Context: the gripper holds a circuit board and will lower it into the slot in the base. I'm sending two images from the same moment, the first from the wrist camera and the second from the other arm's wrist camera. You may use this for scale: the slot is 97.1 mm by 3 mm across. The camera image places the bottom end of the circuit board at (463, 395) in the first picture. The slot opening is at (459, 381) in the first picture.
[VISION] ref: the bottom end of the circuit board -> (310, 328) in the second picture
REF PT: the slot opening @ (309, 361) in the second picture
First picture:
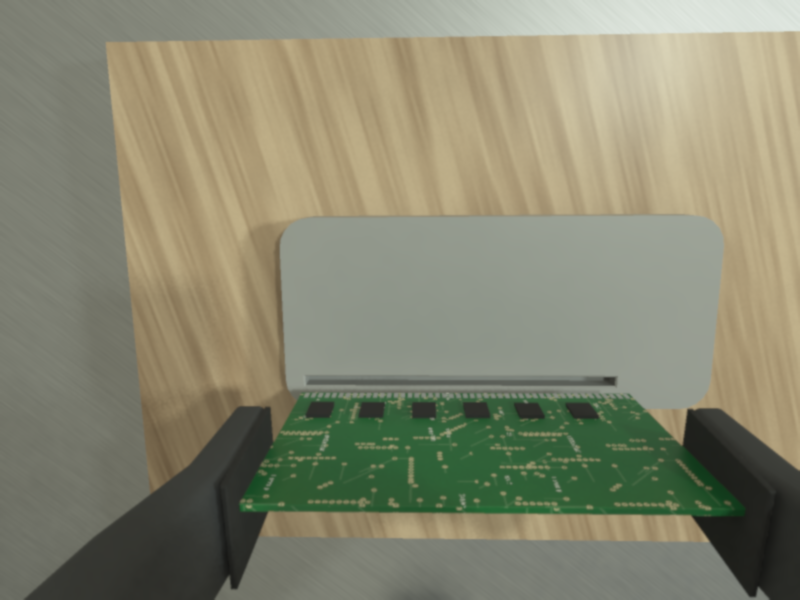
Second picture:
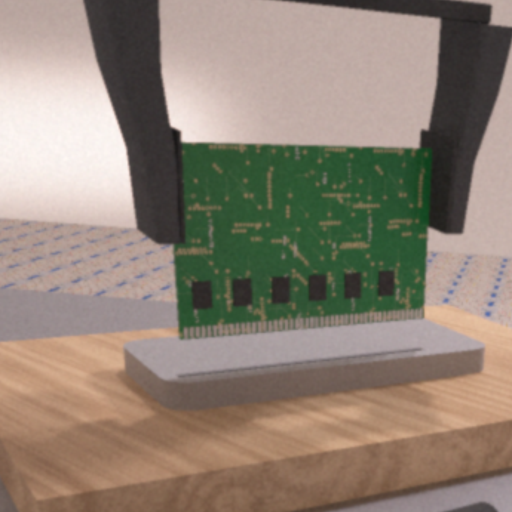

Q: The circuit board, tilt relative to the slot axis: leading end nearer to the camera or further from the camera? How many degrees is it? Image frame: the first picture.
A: 0°

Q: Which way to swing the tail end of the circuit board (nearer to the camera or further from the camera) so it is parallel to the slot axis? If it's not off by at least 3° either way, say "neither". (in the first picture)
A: neither
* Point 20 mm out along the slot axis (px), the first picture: (464, 405)
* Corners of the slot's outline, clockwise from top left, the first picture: (308, 376), (612, 377), (611, 386), (309, 385)
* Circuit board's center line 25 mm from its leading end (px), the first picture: (471, 430)
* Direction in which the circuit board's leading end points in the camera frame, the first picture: [0.03, -0.19, 0.98]
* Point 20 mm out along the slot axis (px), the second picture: (308, 306)
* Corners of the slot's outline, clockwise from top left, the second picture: (180, 374), (417, 348), (421, 349), (183, 376)
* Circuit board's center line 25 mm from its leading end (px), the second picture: (310, 257)
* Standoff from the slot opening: 12.2 mm
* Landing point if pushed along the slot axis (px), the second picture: (310, 361)
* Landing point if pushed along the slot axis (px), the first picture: (461, 381)
